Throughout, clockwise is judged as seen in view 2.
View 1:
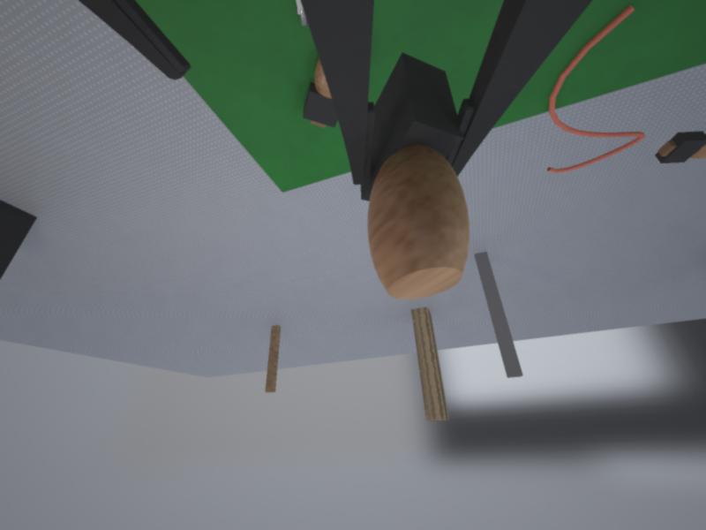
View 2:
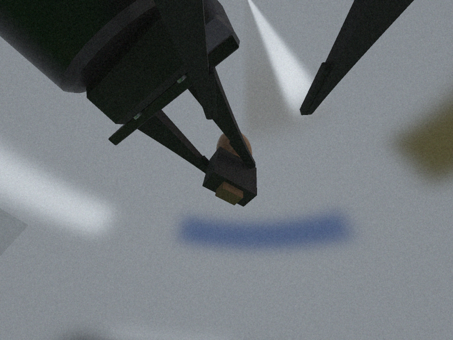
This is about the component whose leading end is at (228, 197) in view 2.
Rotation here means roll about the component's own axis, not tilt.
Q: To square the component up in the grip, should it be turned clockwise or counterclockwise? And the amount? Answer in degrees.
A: Clockwise, 21.7°
